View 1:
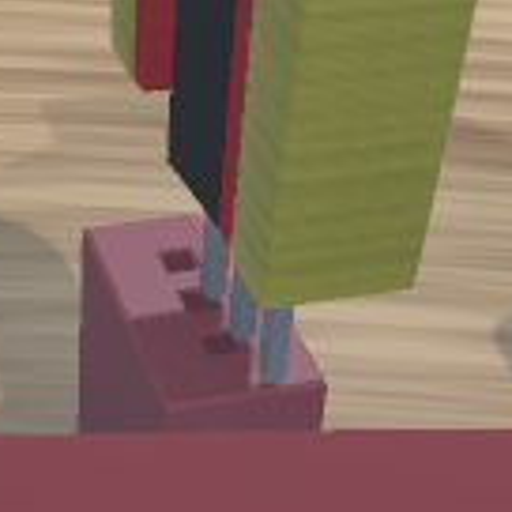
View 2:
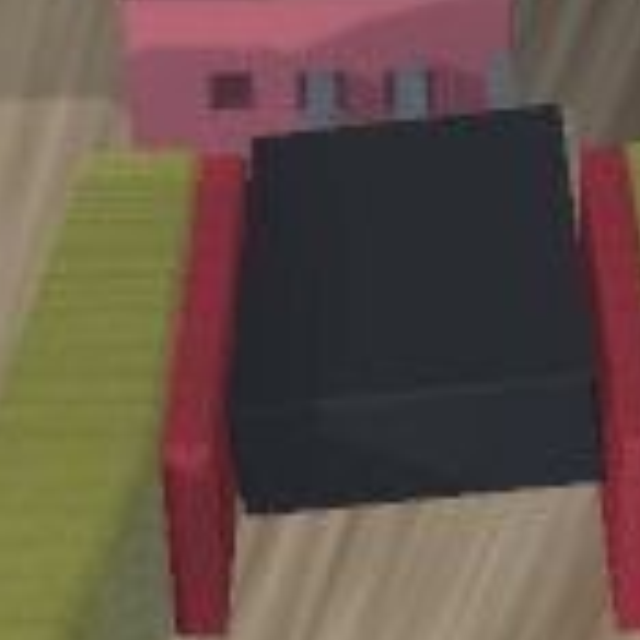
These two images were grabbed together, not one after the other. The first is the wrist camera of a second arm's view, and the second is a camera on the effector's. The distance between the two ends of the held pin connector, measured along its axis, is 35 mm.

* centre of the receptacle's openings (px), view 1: (199,299)
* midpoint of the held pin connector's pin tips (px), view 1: (241,332)
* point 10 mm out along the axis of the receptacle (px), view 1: (207,189)
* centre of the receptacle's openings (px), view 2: (320,93)
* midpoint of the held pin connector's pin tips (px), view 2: (410,74)
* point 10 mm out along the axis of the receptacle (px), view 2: (315,183)
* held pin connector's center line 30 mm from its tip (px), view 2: (416,386)
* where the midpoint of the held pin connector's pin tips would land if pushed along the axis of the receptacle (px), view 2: (410,69)
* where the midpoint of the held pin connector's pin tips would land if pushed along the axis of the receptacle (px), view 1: (240,339)
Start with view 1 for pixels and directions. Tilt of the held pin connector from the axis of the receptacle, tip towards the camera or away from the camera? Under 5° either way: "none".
none
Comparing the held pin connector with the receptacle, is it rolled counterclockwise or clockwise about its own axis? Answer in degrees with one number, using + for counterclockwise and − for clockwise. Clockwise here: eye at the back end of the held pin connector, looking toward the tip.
6
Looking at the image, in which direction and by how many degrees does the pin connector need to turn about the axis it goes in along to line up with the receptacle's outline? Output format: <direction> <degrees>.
clockwise 6
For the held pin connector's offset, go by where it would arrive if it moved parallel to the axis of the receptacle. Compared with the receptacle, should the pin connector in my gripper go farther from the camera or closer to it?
It should go farther from the camera.
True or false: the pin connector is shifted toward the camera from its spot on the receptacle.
True
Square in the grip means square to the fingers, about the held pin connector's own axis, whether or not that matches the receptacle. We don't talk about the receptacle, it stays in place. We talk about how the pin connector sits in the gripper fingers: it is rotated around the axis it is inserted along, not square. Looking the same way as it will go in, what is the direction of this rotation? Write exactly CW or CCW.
CCW
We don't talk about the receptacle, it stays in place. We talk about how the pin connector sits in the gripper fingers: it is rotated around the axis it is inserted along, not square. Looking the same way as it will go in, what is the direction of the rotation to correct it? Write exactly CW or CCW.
CW
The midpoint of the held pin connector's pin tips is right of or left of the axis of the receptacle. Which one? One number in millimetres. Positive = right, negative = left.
3
